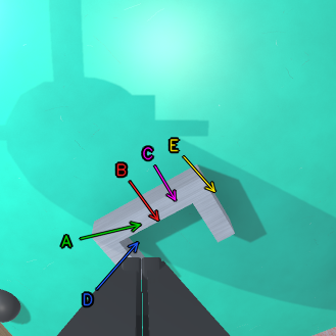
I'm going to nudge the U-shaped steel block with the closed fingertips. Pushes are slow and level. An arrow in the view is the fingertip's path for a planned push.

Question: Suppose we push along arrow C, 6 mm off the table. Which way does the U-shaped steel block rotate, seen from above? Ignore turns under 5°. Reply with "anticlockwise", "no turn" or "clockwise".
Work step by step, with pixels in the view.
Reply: The push goes from (154, 165) to (175, 199).
In the view, it goes mostly down.
The center of mass is at (158, 221). Projected to the push's height, it's at (157, 216).
The push's line passes right of the center of mass.
Pushing down, right of the center of mass, turns it clockwise.
Answer: clockwise
